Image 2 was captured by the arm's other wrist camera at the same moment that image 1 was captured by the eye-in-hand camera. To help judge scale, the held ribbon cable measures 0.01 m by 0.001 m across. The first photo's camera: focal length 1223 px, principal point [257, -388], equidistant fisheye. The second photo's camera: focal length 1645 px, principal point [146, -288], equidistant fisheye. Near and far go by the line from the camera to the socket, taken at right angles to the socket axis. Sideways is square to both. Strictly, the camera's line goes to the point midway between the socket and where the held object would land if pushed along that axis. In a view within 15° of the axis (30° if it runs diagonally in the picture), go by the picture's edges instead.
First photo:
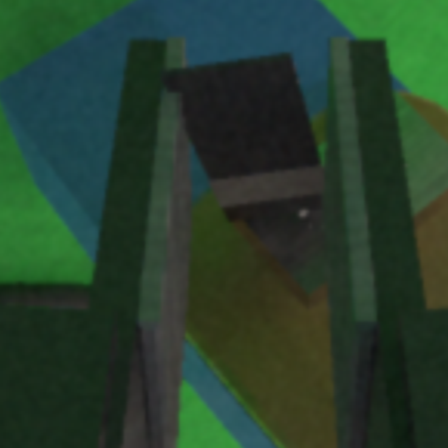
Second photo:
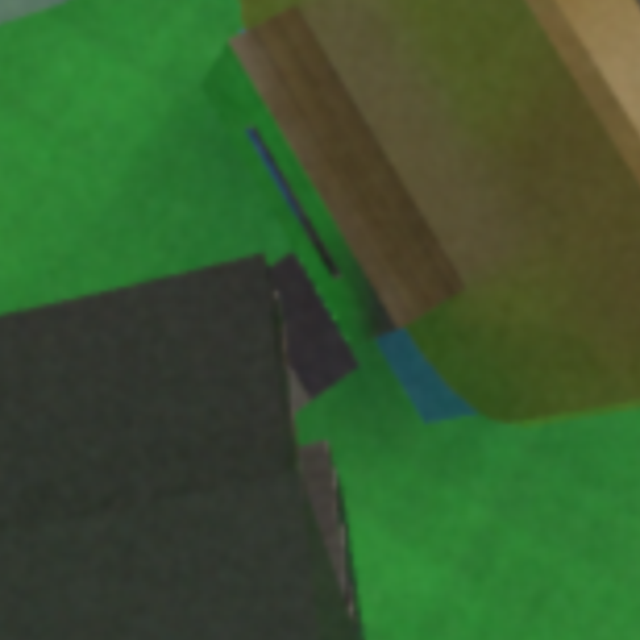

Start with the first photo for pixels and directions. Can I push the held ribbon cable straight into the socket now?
No. Swing the held ribbon cable's back end 7 degrees to the right, pivoting on its tip. Turn it 33 degrees anticlockwise, as seen from its back end. Move the held ribbon cable 6.9 mm to the right and 3.0 mm further from the camera. Then slide it straight in.

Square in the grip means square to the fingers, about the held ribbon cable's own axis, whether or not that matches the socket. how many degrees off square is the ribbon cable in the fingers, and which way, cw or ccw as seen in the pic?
5° ccw

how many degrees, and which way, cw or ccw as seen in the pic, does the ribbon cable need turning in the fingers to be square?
5° cw
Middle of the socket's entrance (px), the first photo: [354, 189]
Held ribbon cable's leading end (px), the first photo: [280, 210]
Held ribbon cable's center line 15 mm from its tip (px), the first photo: [255, 144]
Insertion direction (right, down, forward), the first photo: [0.03, 0.77, 0.64]
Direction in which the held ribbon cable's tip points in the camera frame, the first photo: [0.16, 0.76, 0.63]
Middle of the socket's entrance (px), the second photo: [292, 201]
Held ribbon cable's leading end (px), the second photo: [326, 309]
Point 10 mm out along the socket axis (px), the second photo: [157, 275]
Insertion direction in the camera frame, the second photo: [0.87, -0.39, 0.32]
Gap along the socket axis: 1.1 mm
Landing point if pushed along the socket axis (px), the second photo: [340, 301]
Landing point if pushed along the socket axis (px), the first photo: [280, 214]

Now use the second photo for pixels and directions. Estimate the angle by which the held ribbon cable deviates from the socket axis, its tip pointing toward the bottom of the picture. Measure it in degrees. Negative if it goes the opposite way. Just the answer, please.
-6

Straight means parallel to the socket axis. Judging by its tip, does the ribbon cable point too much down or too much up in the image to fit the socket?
up
